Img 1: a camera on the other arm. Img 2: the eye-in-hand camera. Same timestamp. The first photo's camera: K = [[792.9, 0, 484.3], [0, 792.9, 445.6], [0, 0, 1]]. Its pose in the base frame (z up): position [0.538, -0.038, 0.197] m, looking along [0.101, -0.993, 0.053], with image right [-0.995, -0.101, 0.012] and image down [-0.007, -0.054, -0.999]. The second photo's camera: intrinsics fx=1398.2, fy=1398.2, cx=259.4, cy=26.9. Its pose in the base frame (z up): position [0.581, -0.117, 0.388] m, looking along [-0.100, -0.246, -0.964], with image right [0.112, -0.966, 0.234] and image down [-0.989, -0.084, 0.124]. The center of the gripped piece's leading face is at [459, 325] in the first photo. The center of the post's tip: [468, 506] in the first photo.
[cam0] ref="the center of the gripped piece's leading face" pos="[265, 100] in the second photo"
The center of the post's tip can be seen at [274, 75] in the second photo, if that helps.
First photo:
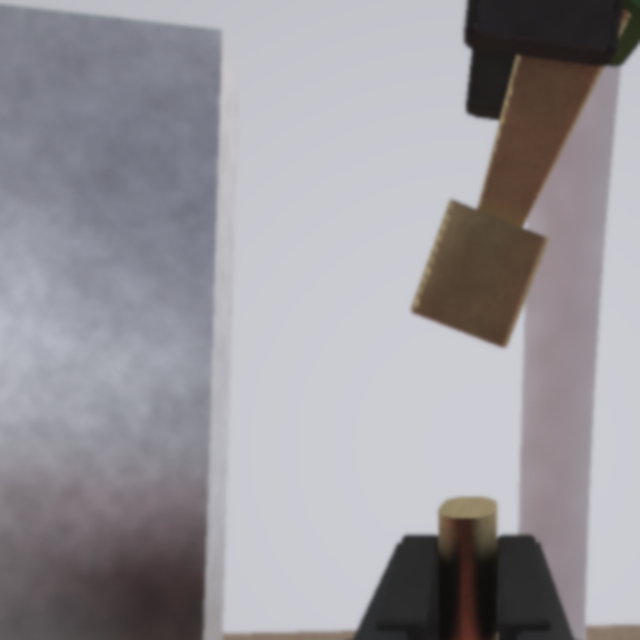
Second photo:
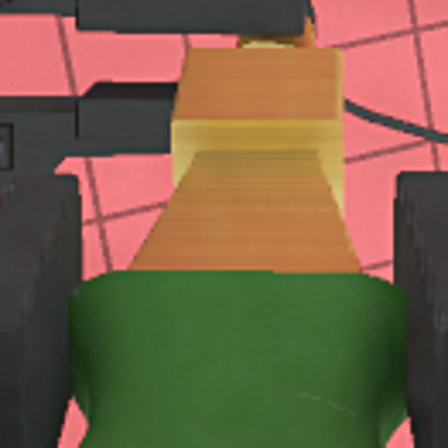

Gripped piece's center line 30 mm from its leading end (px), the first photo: [529, 137]
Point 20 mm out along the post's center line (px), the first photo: [468, 387]
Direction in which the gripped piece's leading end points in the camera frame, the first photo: [-0.36, 0.91, 0.21]
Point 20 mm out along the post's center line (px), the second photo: [272, 98]
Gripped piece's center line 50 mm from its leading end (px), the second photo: [240, 377]
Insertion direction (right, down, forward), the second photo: [0.02, -0.12, 0.99]
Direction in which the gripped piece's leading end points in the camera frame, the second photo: [0.05, -0.46, 0.89]
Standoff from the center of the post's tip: 30.0 mm
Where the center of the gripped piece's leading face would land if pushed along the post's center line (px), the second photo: [268, 65]
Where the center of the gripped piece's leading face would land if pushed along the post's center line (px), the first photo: [459, 507]

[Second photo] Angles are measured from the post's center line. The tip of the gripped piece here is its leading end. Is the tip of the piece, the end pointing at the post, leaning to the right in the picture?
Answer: Yes

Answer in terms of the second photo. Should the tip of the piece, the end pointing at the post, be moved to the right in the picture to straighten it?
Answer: No

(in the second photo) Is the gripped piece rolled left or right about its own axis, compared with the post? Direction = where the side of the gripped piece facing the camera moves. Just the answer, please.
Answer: Left

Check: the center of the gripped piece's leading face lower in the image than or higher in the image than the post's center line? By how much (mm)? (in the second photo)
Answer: Higher, 1.5 mm

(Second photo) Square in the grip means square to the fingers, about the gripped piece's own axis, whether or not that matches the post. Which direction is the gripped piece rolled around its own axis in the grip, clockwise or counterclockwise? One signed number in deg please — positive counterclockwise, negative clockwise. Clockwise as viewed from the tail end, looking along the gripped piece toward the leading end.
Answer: 1

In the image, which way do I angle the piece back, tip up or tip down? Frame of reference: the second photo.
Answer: Tip down

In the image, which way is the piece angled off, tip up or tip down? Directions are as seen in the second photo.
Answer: Tip up

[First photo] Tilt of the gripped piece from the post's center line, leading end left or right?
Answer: Left

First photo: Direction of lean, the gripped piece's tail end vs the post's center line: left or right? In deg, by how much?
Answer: Right, 21°
